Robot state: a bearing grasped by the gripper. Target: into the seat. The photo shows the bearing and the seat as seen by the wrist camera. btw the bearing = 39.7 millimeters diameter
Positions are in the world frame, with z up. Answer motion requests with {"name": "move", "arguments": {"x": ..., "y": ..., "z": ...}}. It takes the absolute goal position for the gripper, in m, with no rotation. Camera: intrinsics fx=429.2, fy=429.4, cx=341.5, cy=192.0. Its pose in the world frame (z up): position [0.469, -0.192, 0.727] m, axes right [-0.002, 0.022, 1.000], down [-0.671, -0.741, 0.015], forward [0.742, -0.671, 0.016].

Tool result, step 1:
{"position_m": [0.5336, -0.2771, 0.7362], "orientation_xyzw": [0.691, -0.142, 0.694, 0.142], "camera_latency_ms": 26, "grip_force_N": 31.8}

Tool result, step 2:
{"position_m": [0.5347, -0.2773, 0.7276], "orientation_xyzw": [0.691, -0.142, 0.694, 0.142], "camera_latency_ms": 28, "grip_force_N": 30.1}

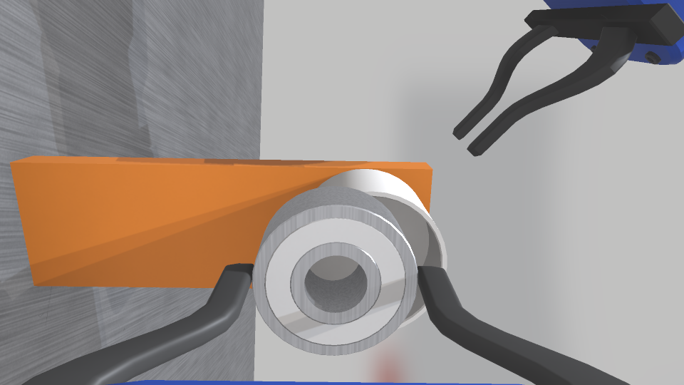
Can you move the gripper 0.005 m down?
{"name": "move", "arguments": {"x": 0.5347, "y": -0.2773, "z": 0.7226}}
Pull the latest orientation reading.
[0.691, -0.142, 0.694, 0.142]
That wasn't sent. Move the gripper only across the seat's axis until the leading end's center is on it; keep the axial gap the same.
{"name": "move", "arguments": {"x": 0.5331, "y": -0.2806, "z": 0.7377}}
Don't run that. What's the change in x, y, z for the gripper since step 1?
[0.0011, -0.0002, -0.0086]
